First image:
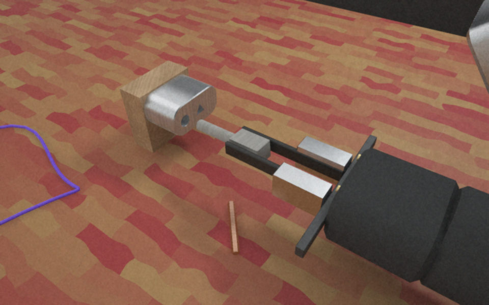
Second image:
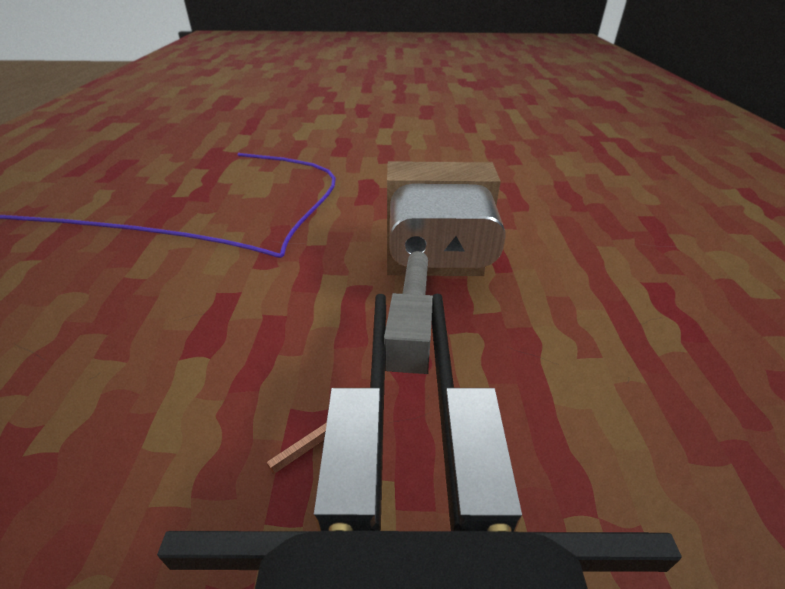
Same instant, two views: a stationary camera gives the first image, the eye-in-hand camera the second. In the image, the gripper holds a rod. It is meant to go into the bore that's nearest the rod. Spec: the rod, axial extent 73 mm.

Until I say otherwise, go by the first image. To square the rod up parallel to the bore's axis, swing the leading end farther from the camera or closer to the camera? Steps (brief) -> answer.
Leading end at (199, 124)
50 mm back along its center line: (242, 143)
If it were straight, that would be at (246, 145)
The difference has a component of 4.0 px closer to the camera
At about 0.53 px/mm, that's 4.0 / 0.53 = 7.5 mm
Its tail end leans asin(7.5 / 50) = 9° that way, so its leading end points farther from the camera
Answer: closer
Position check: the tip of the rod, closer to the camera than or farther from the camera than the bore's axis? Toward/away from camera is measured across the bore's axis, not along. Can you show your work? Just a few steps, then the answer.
The first image: leading end at (199, 124), bore at (185, 120)
The second image: leading end at (418, 259), bore at (415, 245)
Let g be the gap along the axis, d the offset away from the first image's camera, and s the offset downward in the first image
s ≈ -2.3 mm
In the first image it looks 12.3 mm out along the axis: 0.81 g + 0.58 d = 12.3
In the second image it looks 0.7 mm across the axis (right is positive): 0.6 d - 0.8 s = 0.7
Solving: g = 16.5 mm, d = -1.9 mm
Answer: closer
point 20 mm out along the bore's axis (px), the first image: (202, 128)
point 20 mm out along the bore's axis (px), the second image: (417, 268)
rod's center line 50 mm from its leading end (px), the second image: (411, 319)
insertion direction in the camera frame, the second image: [0.01, -0.64, 0.77]
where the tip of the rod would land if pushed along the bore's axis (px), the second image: (416, 241)
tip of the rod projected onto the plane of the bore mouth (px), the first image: (185, 117)
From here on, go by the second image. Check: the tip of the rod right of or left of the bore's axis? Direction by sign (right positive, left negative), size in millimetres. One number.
+0.8
